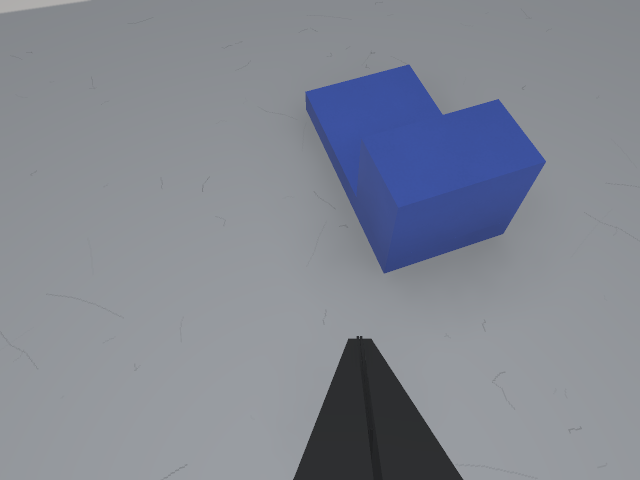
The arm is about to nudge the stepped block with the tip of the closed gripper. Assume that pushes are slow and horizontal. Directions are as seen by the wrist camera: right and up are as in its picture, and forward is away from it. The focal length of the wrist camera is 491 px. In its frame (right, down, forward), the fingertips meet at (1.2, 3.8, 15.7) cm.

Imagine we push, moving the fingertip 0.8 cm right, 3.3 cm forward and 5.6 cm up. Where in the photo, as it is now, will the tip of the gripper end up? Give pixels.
(374, 192)

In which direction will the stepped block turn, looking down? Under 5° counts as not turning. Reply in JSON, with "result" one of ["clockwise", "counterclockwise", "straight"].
{"result": "straight"}

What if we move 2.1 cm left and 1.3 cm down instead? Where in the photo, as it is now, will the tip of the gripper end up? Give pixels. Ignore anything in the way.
(294, 397)

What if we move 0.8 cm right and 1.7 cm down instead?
(384, 411)

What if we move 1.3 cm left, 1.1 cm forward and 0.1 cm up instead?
(318, 346)

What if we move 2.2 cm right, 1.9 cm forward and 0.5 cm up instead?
(415, 330)

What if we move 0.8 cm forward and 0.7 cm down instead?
(357, 371)

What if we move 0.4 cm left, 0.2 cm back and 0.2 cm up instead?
(347, 350)

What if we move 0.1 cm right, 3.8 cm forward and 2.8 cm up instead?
(353, 264)
